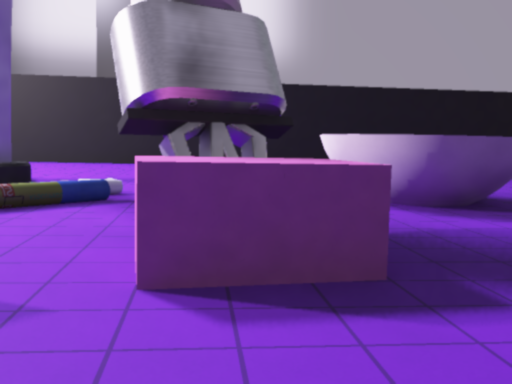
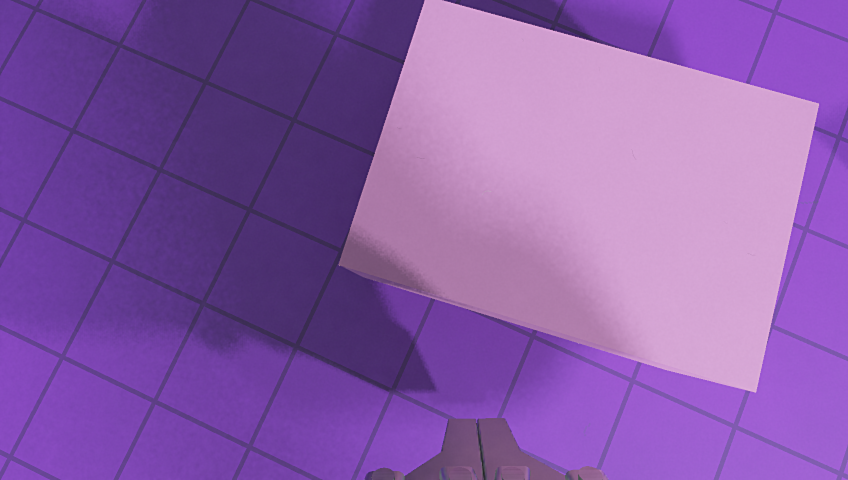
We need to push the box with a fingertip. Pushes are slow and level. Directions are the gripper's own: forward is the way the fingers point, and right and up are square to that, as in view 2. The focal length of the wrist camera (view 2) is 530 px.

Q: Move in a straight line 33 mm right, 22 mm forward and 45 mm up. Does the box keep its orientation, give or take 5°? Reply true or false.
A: false
